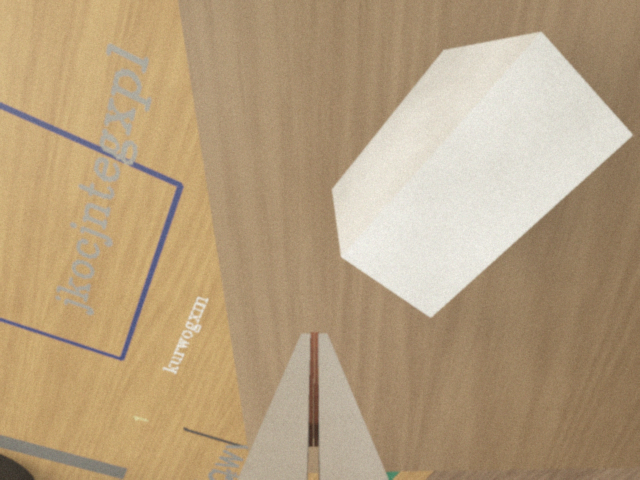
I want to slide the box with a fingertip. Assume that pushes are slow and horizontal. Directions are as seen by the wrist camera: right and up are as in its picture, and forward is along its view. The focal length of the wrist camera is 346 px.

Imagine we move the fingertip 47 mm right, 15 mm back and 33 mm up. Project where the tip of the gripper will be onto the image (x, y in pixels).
(443, 262)

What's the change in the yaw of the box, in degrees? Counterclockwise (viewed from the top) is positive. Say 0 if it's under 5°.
15
